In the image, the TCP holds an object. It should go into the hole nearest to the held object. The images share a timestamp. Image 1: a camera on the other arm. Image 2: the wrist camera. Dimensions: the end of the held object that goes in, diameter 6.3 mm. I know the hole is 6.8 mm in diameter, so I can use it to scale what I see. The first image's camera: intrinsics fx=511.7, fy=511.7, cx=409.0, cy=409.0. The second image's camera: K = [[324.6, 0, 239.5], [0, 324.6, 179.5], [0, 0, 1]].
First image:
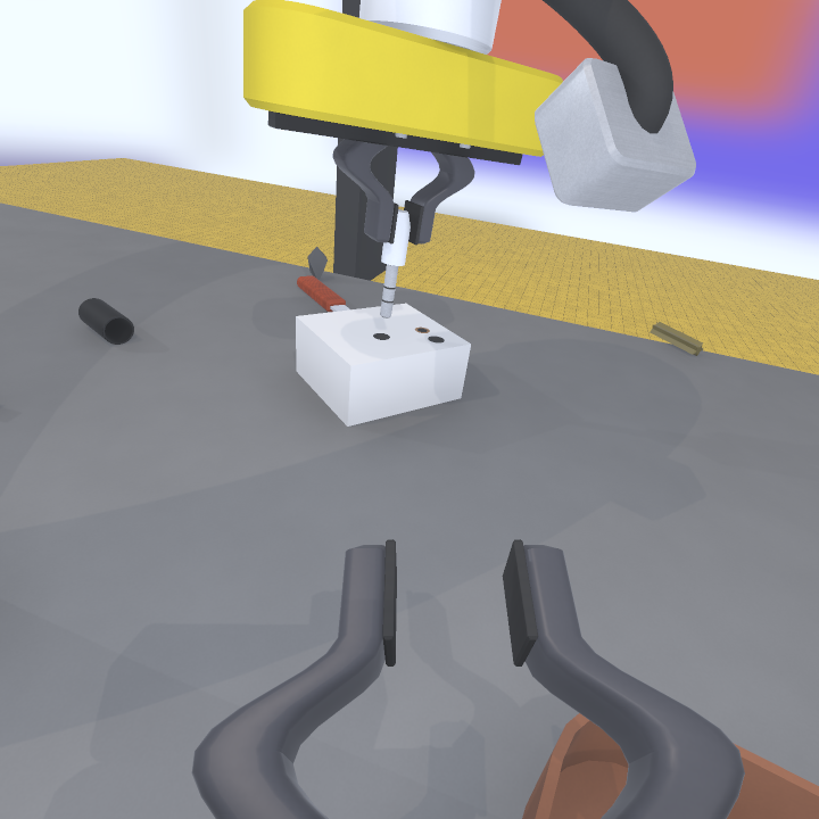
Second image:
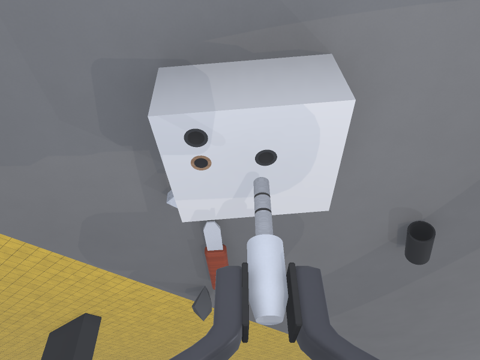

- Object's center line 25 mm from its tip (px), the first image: [391, 272]

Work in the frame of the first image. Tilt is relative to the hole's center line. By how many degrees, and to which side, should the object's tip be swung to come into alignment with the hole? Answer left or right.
3 degrees, right

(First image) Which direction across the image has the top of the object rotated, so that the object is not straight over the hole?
Right
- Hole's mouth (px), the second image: [266, 157]
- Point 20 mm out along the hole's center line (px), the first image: [384, 302]
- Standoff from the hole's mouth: 10.3 mm

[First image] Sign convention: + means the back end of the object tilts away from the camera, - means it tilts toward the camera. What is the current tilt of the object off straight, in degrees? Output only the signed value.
+2

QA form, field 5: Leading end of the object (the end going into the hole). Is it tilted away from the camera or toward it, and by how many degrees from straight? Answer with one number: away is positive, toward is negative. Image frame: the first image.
-2°
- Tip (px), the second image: [261, 180]
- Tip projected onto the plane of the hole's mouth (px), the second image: [258, 163]
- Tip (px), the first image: [385, 316]
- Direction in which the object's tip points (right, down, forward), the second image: [0.00, -0.74, 0.67]
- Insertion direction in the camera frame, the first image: [-0.11, 0.85, 0.51]
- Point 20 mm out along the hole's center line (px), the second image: [271, 193]

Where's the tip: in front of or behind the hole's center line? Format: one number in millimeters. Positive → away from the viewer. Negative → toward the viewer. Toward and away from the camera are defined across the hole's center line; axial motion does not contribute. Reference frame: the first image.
4.1
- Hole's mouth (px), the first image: [381, 336]
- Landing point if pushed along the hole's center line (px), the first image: [383, 333]
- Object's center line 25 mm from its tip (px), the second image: [264, 231]

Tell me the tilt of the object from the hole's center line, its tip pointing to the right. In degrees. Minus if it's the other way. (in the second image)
3
